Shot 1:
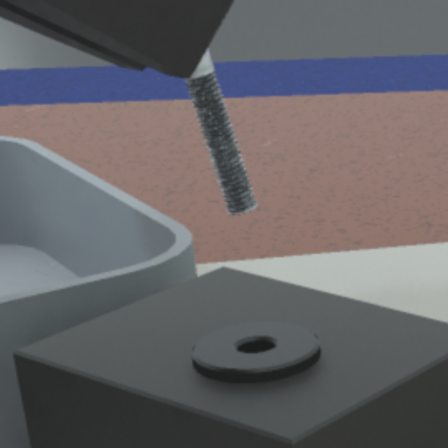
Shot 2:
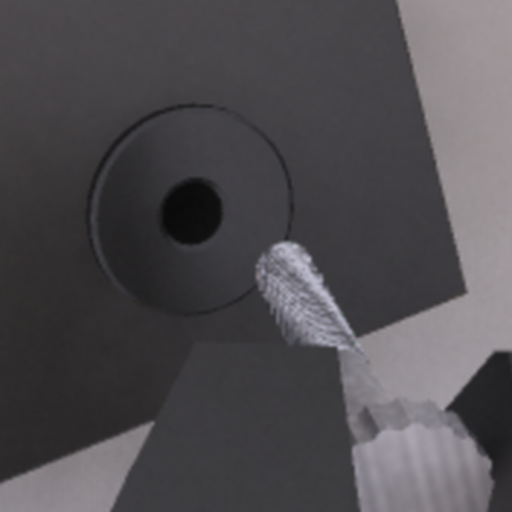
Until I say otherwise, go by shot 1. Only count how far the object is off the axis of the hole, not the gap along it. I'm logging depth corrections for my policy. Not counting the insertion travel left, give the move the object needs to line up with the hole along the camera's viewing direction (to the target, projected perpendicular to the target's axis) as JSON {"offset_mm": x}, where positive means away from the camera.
{"offset_mm": 1}
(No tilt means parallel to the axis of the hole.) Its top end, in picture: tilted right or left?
left
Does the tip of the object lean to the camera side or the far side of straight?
It leans to the camera side, by 2.9°.
